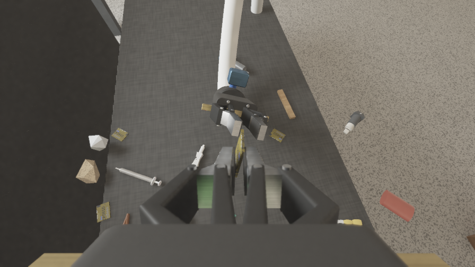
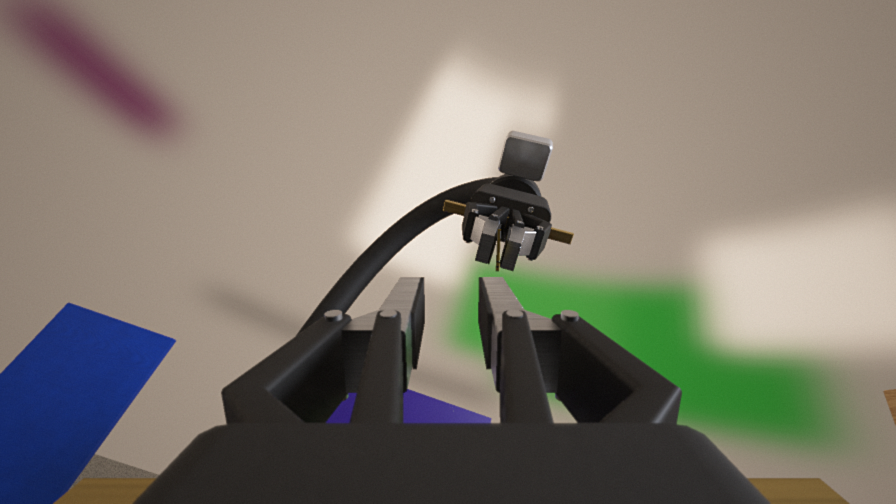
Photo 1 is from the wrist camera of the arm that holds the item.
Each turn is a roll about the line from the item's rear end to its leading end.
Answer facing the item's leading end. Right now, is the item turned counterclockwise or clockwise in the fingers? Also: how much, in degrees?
counterclockwise, 13°
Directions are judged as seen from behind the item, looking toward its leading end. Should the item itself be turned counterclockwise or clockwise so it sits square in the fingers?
counterclockwise
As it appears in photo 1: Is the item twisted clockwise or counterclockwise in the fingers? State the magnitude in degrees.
clockwise, 13°
